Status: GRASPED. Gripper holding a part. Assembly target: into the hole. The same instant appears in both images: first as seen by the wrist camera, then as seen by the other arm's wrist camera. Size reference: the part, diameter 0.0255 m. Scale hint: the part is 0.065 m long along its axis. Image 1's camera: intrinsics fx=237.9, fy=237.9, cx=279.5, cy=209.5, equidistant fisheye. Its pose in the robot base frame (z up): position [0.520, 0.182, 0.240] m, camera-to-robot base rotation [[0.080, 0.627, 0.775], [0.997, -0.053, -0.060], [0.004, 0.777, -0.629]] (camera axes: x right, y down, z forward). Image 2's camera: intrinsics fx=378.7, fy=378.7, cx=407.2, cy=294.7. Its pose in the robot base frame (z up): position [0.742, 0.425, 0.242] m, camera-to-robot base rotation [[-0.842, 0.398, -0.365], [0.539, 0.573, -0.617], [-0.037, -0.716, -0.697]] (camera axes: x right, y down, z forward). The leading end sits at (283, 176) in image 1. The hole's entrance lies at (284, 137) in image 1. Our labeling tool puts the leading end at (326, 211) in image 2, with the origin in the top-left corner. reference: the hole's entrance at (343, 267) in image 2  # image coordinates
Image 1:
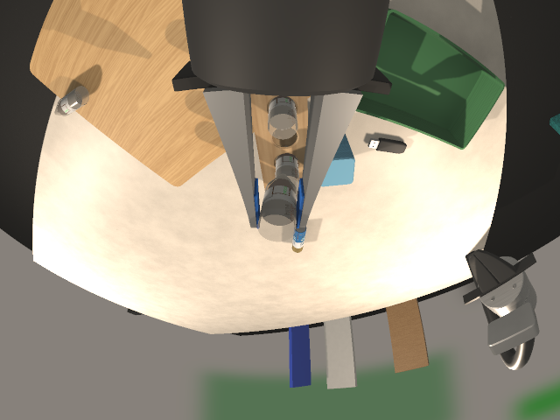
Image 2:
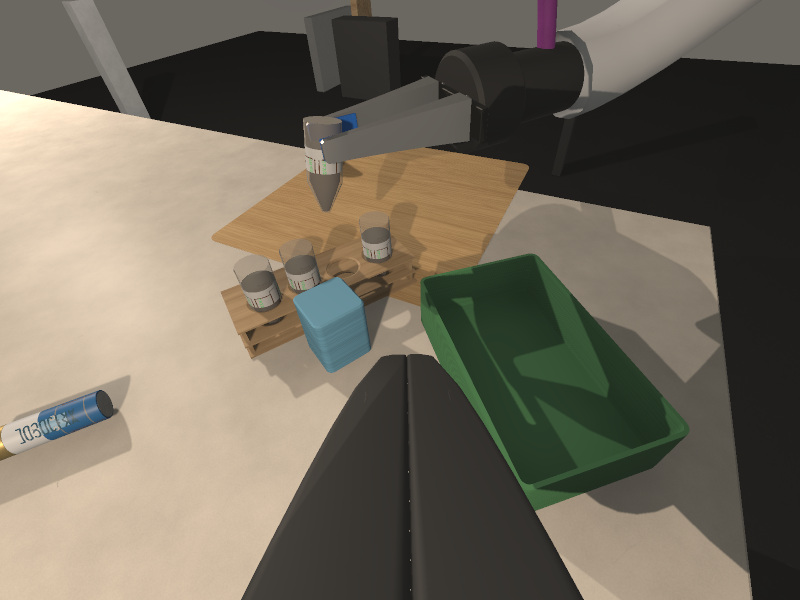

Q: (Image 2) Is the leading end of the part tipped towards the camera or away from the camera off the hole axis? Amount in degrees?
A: 7° towards

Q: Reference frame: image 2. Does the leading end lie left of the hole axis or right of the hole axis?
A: left

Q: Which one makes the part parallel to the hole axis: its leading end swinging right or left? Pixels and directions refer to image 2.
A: right
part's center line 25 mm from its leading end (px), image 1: (281, 193)
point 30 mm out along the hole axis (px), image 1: (285, 154)
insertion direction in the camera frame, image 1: [0.00, -0.78, 0.63]
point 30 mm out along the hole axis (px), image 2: (337, 239)
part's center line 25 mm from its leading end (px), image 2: (324, 178)
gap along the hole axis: 56.2 mm
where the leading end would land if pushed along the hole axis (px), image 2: (338, 267)
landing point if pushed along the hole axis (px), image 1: (282, 140)
